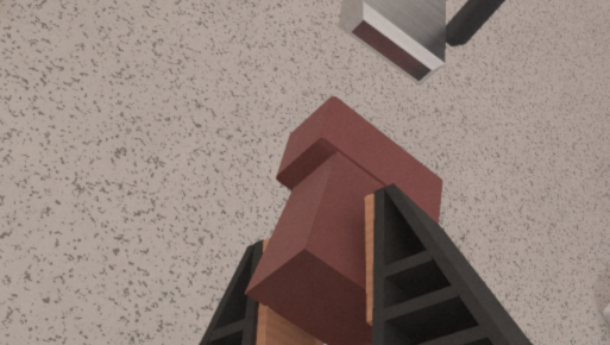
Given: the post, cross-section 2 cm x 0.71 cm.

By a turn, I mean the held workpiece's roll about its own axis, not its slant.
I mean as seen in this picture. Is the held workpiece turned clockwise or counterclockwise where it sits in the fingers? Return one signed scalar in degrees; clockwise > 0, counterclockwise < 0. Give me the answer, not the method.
-15
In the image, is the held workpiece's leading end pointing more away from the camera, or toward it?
Away
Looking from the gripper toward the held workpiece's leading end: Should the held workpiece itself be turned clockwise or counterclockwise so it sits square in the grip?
Clockwise
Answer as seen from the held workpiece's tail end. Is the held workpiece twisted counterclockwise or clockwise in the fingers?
Counterclockwise
